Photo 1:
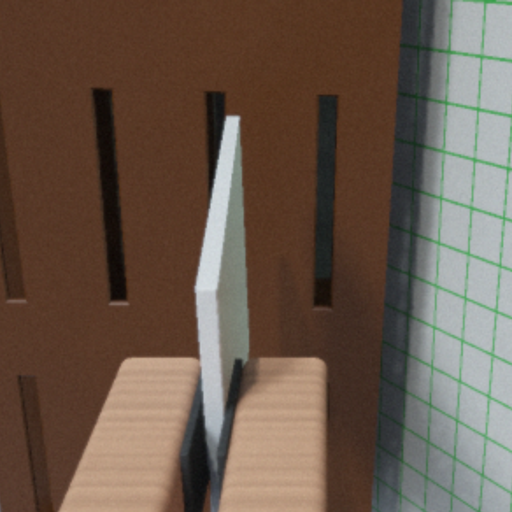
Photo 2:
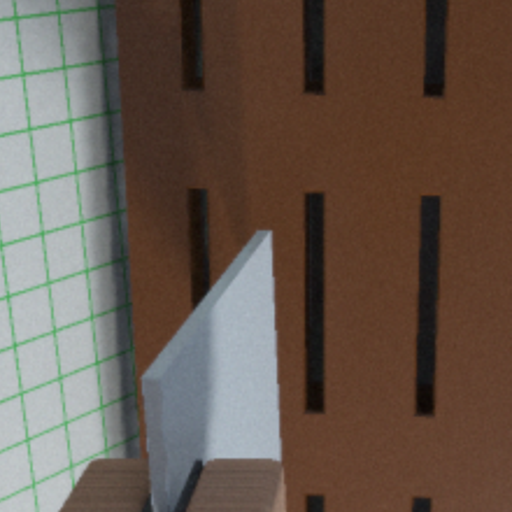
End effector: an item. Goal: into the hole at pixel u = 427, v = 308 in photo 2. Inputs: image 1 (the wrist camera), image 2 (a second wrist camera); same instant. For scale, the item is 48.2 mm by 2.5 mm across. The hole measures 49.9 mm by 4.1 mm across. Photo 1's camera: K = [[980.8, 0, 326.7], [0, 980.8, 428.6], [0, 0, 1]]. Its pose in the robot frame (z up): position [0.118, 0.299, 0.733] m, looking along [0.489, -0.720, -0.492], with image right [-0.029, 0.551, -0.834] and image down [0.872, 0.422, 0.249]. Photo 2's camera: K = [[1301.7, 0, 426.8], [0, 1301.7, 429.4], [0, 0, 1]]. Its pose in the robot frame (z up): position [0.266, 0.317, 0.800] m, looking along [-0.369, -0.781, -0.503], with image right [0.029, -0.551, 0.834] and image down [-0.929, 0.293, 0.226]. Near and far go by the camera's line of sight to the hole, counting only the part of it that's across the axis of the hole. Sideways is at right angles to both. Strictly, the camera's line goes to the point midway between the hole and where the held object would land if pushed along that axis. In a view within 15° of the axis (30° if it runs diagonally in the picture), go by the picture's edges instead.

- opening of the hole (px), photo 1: [110, 202]
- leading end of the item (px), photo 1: [238, 235]
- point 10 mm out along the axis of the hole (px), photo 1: [102, 215]
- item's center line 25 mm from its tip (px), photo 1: [234, 279]
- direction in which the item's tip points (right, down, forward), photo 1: [-0.05, -0.50, 0.87]
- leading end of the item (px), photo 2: [269, 348]
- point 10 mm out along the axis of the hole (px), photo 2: [427, 322]
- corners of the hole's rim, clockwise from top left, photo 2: [420, 195], [440, 195], [433, 415], [414, 414]
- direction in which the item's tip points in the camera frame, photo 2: [0.05, -0.36, 0.93]
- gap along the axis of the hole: 25.9 mm
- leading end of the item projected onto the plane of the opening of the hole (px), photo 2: [283, 312]
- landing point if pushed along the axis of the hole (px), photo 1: [247, 199]

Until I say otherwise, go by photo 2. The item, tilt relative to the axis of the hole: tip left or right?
right

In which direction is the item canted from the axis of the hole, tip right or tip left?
right

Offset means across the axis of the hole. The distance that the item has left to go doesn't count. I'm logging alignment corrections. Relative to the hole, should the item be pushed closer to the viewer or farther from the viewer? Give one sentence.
It should be pushed closer to the viewer.

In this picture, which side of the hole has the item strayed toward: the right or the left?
It has strayed toward the left.

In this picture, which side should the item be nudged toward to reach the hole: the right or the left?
It should be nudged toward the right.
